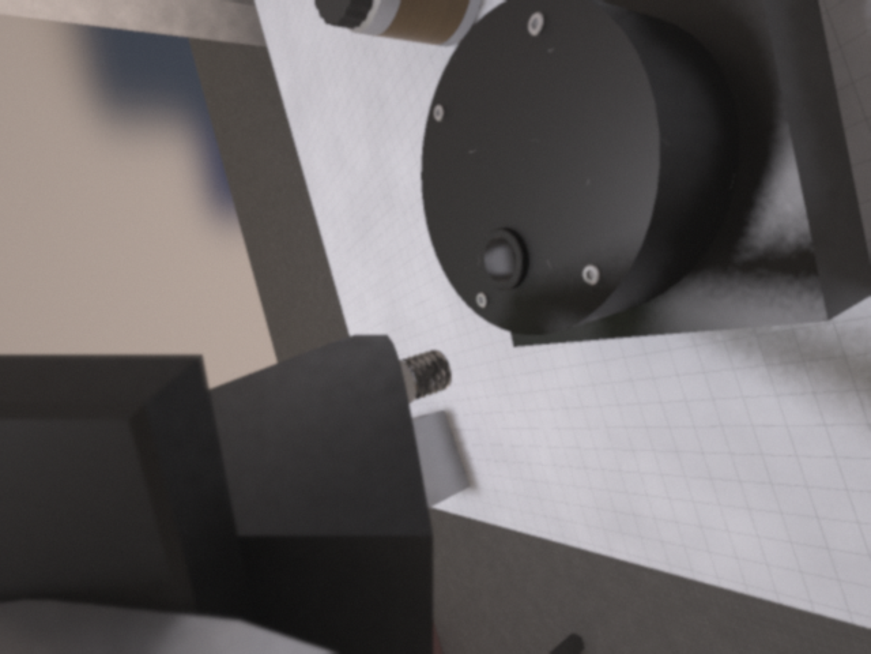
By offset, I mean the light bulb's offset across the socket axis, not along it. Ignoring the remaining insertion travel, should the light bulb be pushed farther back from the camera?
No.

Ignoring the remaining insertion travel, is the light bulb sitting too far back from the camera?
Yes.

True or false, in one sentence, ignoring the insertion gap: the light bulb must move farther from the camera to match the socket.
False, it must not move farther from the camera.

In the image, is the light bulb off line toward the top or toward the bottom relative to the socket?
Toward the bottom

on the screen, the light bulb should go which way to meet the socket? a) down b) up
b
